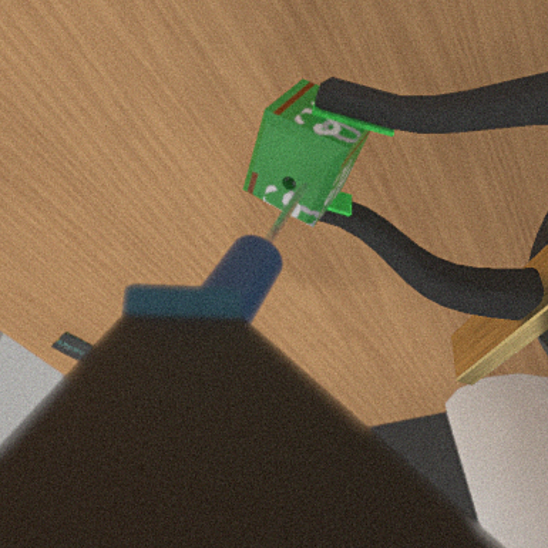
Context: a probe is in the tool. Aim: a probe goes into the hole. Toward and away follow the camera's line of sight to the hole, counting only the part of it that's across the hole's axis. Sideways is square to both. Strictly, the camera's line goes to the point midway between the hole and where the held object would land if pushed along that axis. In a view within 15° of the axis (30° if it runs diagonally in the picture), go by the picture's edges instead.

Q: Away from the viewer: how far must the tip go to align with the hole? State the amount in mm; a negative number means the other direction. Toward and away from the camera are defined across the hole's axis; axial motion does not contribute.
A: 3.7
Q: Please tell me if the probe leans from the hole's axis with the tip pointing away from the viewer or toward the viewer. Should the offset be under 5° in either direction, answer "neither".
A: away
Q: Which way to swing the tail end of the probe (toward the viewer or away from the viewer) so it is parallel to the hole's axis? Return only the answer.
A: away
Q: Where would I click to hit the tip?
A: [306, 182]
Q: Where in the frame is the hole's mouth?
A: [289, 183]
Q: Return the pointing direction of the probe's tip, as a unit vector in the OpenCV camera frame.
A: [0.45, -0.56, 0.69]
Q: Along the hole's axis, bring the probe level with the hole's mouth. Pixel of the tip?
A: [307, 182]
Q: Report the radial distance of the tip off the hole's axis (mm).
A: 4.8 mm
